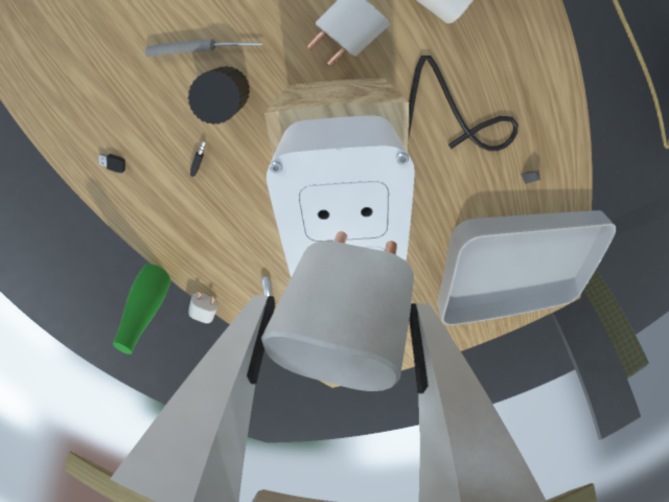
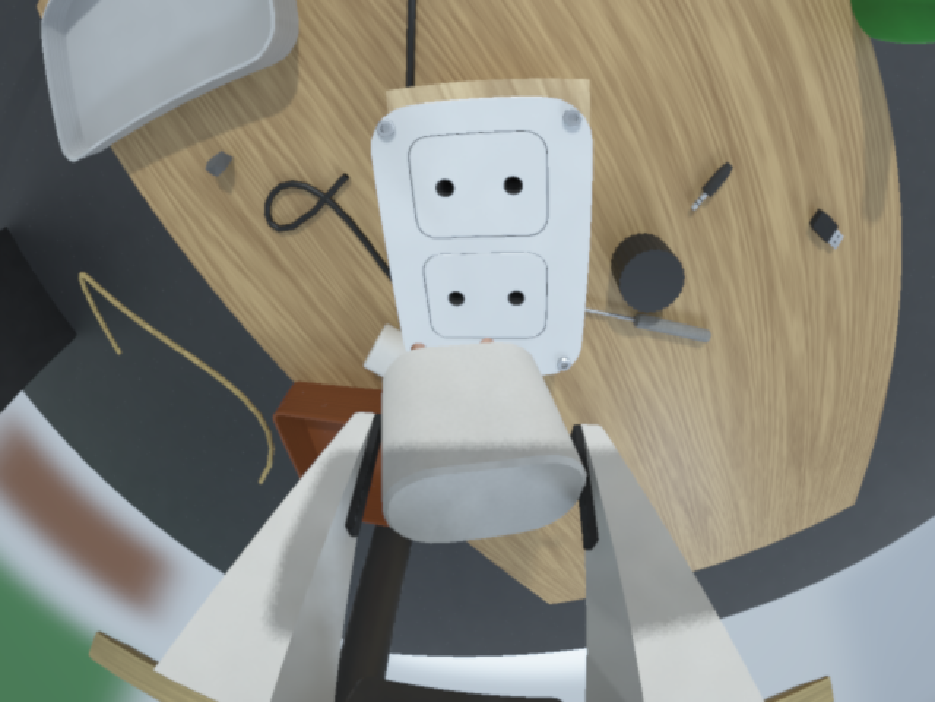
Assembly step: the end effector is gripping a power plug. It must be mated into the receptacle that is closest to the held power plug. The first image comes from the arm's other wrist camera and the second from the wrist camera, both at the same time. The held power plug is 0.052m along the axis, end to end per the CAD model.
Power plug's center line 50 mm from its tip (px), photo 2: [486, 498]
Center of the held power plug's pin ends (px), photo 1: [366, 239]
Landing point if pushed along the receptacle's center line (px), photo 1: [362, 207]
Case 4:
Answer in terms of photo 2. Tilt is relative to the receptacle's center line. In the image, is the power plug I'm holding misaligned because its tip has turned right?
No
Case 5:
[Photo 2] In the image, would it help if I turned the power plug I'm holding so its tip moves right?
Yes
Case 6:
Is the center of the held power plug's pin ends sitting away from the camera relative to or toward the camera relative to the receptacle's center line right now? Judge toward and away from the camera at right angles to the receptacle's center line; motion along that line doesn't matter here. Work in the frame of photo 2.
Away
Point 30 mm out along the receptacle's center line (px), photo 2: [477, 355]
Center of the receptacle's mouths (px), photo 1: [345, 213]
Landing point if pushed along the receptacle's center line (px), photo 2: [462, 306]
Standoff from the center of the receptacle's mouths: 21.9 mm
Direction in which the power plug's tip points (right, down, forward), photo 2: [-0.15, -0.56, 0.82]
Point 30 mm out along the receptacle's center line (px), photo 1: [347, 261]
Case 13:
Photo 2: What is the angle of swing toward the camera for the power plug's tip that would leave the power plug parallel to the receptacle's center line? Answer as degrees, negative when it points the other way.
4
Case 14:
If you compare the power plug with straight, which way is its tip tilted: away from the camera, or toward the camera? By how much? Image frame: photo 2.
Away from the camera, 4 degrees
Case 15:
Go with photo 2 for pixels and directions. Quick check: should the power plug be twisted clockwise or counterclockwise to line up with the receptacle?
counterclockwise
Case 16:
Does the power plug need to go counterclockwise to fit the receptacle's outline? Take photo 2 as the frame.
Yes
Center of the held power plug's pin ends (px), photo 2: [452, 345]
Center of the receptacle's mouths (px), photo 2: [486, 298]
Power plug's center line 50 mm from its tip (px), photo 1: [330, 360]
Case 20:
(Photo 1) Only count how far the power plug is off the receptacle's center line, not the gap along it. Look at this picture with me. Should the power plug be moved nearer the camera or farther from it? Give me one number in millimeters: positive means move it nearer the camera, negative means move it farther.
-2.6 mm
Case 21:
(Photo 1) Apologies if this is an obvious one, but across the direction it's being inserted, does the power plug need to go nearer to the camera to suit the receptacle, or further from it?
further
